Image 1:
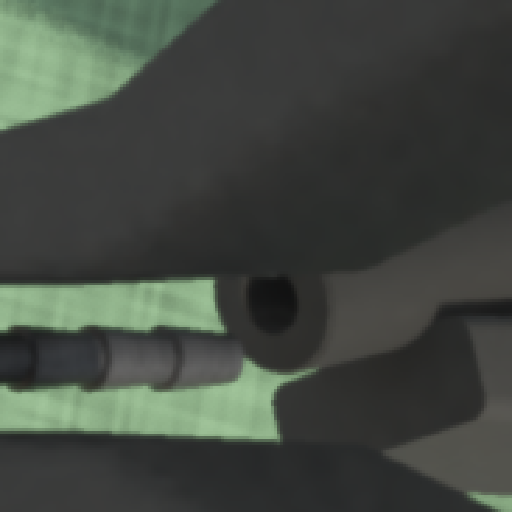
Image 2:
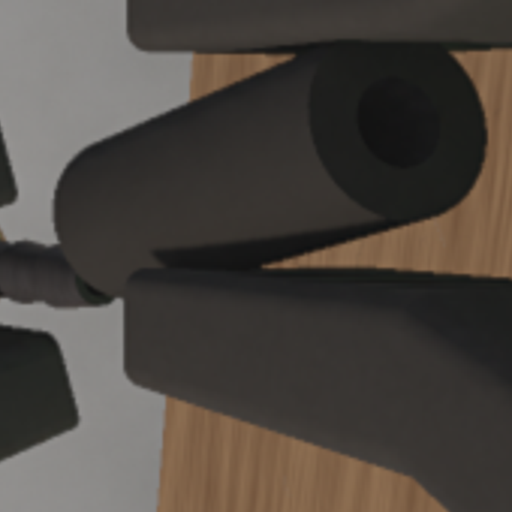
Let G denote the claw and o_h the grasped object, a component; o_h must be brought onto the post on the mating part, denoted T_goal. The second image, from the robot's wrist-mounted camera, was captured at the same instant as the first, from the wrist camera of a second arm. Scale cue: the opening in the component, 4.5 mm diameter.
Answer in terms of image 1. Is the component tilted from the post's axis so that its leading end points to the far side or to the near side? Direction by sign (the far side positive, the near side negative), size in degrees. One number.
-3

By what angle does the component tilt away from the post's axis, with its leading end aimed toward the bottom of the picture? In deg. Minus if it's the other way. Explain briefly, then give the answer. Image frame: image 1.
Leading end at (269, 299)
10 mm back along its center line: (394, 269)
If it were straight, that would be at (403, 300)
The difference has a component of 31.2 px toward the top of the picture
At about 15.77 px/mm, that's 31.2 / 15.77 = 2.0 mm
Its tail end leans asin(2.0 / 10) = 12° that way, so its leading end points toward the bottom of the picture
Answer: 12

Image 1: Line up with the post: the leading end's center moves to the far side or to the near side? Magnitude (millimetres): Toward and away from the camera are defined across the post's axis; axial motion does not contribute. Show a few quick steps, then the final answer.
Image 1: leading end at (269, 299), post at (226, 358)
Image 2: leading end at (126, 219), post at (99, 279)
Let g be the gap along the axis, d the offset away from image 1's camera, and s the offset downward in image 1
s ≈ -3.7 mm
In image 1 it looks 2.4 mm out along the axis: 0.77 g - 0.63 d - 0.01 s = 2.4
In image 2 it looks 1.2 mm out along the axis: 0.49 g + 0.8 d + 0.35 s = 1.2
Solving: g = 3.7 mm, d = 0.8 mm
Answer: near side, 0.8 mm
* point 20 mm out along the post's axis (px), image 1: (495, 359)
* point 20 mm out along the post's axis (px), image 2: (290, 300)
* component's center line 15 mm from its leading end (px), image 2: (266, 169)
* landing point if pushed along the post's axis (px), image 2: (94, 217)
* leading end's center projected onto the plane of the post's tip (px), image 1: (217, 298)
